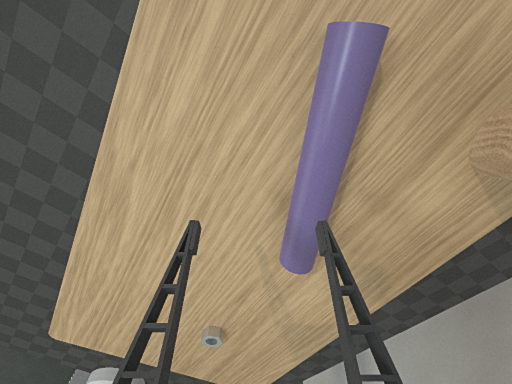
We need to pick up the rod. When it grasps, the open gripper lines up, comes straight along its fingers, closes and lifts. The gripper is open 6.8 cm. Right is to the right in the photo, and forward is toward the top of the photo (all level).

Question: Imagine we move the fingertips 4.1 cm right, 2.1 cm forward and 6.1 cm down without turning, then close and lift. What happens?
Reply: It's held firmly, and lifts cleanly.

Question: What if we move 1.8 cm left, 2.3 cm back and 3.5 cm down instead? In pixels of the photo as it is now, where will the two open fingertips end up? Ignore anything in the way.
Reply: (191, 220) and (279, 220)

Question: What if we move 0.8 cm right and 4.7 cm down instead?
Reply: (225, 185) and (313, 186)

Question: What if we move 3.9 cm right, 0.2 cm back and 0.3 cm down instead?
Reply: (266, 223) and (380, 224)

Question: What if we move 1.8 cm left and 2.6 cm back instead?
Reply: (177, 255) and (283, 256)

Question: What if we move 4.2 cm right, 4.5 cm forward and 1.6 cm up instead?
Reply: (277, 164) and (437, 164)

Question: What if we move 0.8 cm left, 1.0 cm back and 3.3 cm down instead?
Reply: (200, 206) and (293, 206)

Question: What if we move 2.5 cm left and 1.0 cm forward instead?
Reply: (154, 210) and (273, 210)

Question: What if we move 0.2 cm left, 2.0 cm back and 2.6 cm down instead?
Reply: (208, 223) and (301, 224)
